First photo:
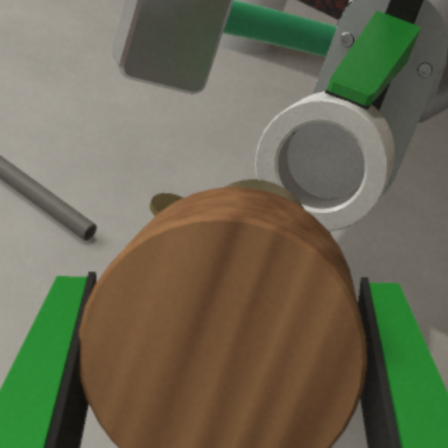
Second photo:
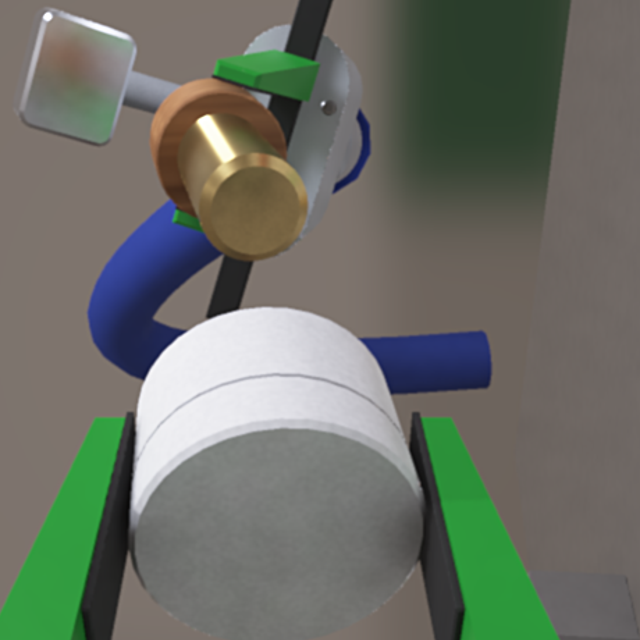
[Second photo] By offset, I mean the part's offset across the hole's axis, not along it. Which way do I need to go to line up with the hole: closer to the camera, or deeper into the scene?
Deeper into the scene.
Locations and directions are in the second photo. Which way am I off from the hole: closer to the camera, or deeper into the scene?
Closer to the camera.
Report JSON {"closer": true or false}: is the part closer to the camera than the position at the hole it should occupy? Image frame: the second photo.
{"closer": true}
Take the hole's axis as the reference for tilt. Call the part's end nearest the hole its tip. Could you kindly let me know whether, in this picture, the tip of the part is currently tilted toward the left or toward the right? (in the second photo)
The tip is tilted toward the right.
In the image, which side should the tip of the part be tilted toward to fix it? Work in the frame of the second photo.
Left
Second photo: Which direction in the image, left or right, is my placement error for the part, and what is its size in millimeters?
Right, 3.3 mm
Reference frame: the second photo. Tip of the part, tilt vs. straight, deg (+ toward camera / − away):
7°
